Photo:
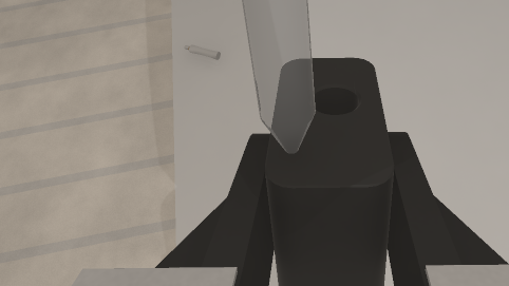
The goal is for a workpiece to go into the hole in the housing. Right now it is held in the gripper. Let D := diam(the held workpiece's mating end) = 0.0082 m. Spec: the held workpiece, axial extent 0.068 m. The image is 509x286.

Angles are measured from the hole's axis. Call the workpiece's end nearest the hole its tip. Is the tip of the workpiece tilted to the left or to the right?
The tip is tilted to the right.
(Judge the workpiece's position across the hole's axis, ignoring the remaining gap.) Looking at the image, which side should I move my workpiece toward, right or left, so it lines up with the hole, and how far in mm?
Right, 7.6 mm
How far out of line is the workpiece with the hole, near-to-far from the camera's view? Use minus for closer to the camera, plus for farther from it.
-14.5 mm
